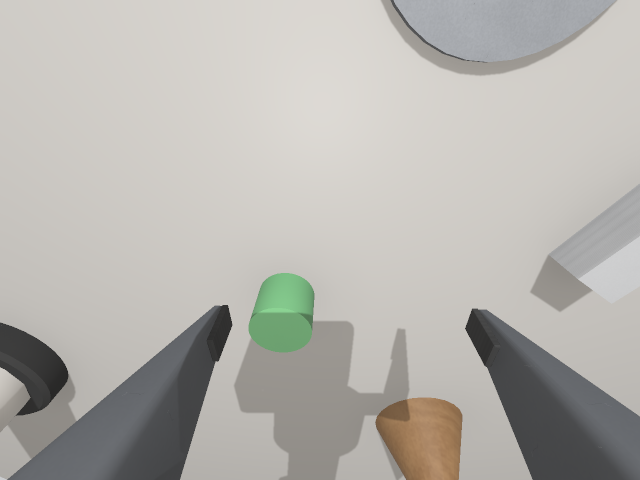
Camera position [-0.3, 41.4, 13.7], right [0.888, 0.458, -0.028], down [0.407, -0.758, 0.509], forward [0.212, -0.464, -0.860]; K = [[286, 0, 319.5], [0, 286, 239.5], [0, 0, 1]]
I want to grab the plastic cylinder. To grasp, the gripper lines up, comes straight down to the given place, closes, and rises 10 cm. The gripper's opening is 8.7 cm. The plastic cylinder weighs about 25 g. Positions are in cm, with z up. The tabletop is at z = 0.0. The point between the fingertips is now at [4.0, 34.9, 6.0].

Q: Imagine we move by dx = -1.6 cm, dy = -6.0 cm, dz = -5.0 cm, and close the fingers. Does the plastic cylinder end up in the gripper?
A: Yes

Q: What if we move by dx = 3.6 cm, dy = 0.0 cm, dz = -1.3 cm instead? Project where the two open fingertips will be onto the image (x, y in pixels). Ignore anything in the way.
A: [318, 322] and [521, 325]
